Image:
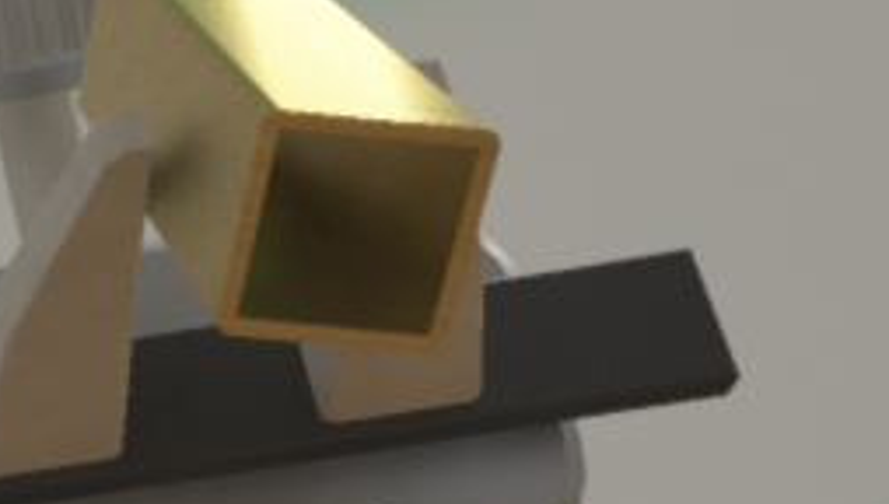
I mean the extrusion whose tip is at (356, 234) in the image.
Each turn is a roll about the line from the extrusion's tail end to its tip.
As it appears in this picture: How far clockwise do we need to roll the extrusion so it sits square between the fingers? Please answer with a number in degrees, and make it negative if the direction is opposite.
-16.1
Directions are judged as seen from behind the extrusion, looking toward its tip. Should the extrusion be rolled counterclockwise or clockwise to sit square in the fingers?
clockwise
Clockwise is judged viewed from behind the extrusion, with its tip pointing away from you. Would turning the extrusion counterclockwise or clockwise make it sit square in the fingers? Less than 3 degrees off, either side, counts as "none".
clockwise
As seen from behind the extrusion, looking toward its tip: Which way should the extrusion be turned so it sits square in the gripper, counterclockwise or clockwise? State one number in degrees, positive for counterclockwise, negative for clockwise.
-16.1
